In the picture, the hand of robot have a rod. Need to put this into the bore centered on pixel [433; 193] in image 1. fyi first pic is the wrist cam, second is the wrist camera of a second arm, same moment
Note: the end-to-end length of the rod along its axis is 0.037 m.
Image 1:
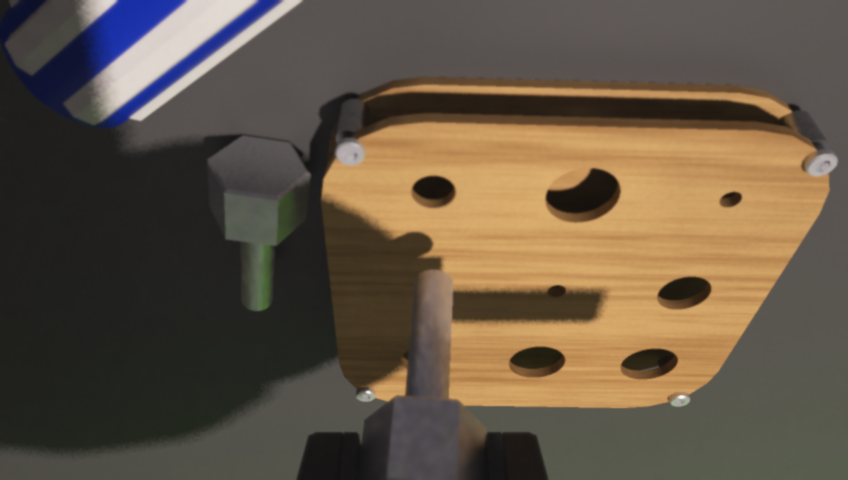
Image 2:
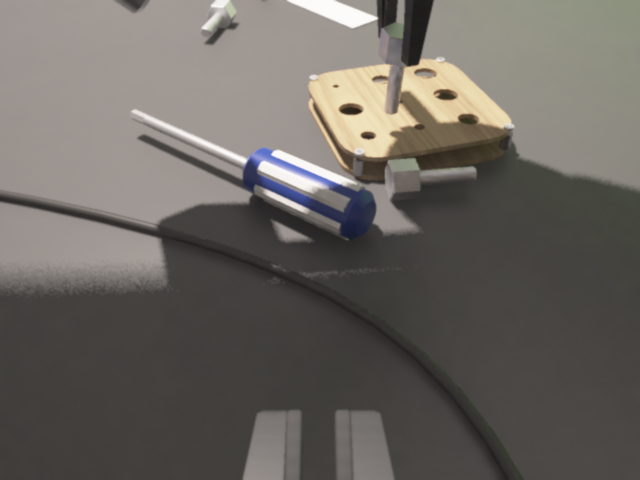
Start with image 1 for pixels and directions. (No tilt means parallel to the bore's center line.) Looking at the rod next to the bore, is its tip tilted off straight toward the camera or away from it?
Its tip is tilted off toward the camera.

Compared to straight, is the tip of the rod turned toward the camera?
Yes

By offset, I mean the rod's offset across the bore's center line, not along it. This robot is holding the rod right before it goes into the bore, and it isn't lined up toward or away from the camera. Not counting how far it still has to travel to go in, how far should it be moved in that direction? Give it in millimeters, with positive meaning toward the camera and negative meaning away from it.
+10.3 mm

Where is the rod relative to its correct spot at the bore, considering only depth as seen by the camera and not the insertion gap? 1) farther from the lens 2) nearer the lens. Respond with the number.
1

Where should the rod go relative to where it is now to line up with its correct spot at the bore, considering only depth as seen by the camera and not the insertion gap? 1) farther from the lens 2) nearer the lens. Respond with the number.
2

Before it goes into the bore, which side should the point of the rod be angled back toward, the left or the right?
It should be angled back toward the left.

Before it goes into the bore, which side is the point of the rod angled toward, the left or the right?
It's angled toward the right.
